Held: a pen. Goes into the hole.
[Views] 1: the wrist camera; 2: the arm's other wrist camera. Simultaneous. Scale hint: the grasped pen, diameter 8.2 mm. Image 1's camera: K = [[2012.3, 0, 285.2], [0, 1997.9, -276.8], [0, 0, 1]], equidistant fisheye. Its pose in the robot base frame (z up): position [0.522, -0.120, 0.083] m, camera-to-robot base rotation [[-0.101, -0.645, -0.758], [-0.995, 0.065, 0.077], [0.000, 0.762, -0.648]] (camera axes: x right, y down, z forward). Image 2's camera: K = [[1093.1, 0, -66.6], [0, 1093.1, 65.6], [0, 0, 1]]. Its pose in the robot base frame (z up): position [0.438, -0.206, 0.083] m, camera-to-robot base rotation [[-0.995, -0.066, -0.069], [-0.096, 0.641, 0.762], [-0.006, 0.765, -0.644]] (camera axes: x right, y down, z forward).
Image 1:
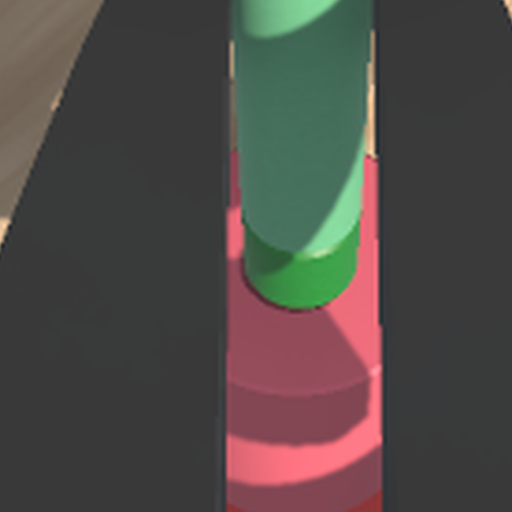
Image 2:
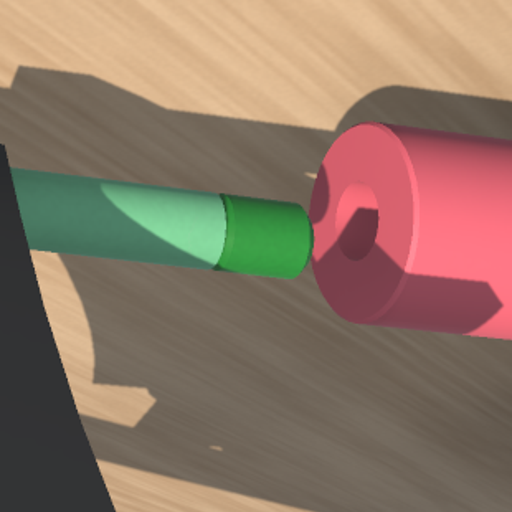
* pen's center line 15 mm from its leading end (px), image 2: [167, 225]
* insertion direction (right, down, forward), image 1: [0.00, 0.65, 0.76]
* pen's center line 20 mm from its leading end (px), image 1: [301, 130]
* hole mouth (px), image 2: [356, 220]
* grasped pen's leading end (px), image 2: [299, 241]
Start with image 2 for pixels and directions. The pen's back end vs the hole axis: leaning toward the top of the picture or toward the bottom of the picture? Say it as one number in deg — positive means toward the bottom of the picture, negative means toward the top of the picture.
0
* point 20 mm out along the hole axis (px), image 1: [296, 138]
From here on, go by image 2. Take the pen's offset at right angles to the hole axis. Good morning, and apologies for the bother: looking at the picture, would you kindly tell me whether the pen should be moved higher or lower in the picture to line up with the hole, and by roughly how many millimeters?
Higher, by 3 mm
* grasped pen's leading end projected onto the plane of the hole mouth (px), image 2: [366, 249]
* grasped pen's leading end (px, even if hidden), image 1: [301, 262]
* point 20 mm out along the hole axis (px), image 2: [185, 200]
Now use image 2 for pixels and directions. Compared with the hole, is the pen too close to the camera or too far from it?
Too close
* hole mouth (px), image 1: [296, 260]
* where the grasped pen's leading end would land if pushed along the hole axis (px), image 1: [300, 305]
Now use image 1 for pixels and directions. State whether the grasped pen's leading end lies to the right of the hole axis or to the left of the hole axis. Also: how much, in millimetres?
0 mm
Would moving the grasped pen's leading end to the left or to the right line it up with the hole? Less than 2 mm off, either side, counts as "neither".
neither
